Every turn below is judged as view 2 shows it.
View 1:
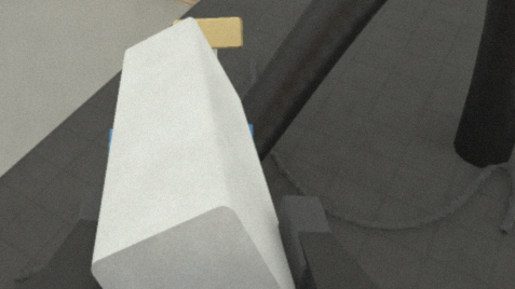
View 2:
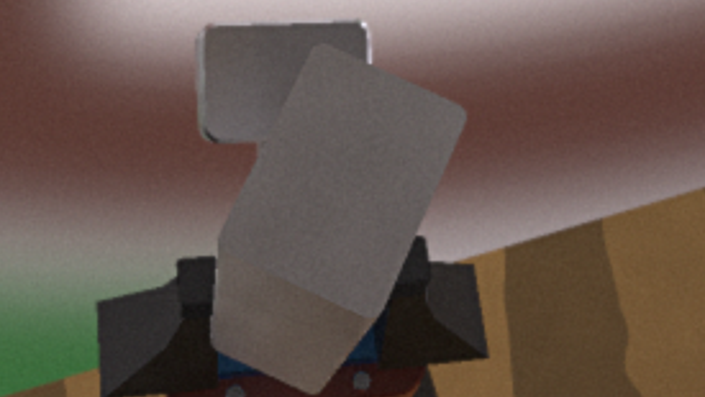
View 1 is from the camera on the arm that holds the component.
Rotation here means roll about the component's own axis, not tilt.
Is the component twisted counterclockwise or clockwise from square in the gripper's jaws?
Clockwise
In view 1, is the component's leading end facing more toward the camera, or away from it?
Away
